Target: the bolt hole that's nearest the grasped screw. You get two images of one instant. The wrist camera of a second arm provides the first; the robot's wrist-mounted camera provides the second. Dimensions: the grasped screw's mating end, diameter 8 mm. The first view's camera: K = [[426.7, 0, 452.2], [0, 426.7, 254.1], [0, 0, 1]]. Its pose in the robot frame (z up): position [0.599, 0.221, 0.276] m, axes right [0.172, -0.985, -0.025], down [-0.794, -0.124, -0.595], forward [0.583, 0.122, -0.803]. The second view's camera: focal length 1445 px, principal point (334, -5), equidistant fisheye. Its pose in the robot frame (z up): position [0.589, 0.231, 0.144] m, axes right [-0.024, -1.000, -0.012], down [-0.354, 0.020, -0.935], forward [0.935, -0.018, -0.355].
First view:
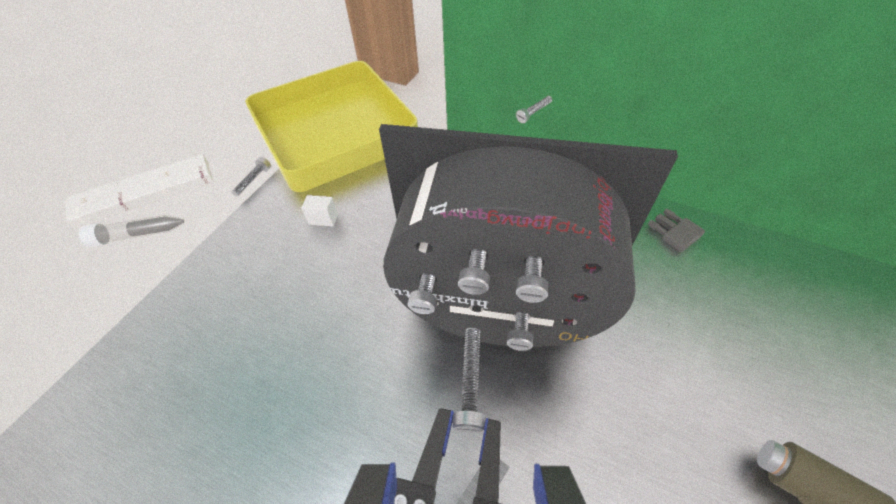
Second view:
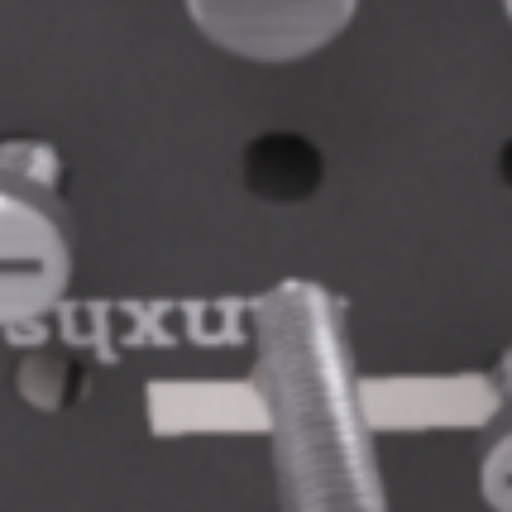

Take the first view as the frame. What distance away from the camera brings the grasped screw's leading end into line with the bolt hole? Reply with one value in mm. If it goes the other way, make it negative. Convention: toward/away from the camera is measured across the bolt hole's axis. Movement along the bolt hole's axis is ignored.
+0.1

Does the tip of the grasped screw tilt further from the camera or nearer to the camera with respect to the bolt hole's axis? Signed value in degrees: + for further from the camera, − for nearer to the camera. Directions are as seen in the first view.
-2.7

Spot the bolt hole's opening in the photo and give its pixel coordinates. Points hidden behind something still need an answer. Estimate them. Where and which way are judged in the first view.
(477, 285)

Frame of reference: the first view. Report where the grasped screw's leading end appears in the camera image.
(472, 330)

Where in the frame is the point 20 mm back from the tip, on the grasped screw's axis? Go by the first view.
(471, 367)

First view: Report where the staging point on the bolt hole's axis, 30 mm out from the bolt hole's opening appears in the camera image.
(469, 332)

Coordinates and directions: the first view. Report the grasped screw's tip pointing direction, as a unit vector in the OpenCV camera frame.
[0.07, -0.83, 0.55]

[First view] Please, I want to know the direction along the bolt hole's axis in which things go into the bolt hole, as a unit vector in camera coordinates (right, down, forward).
[0.17, -0.79, 0.58]

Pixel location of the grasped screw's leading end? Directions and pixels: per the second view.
(298, 314)

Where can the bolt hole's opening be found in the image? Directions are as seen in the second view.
(282, 171)

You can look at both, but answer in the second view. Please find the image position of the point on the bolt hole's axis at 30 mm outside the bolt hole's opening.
(279, 324)

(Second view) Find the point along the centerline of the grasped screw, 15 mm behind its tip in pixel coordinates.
(317, 419)

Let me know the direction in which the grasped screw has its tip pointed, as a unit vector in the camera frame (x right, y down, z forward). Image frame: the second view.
[-0.13, -0.40, 0.91]

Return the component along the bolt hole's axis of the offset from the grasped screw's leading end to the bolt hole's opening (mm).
28.3

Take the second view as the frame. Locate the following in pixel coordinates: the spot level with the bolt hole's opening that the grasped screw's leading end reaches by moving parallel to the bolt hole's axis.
(297, 170)

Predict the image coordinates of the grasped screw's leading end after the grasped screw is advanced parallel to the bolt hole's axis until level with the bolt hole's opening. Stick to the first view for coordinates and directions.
(480, 285)

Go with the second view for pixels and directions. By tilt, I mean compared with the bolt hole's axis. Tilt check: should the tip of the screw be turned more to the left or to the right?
right
